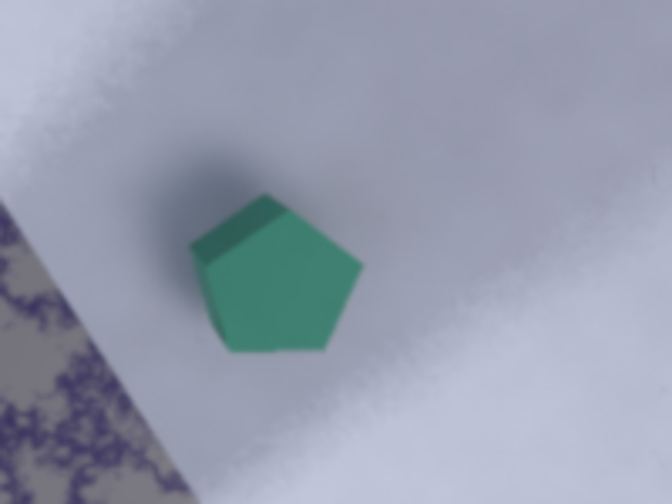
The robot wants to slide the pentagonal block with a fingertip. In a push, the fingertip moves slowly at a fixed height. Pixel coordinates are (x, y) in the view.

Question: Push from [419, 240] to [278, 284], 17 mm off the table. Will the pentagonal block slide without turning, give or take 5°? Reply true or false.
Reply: true
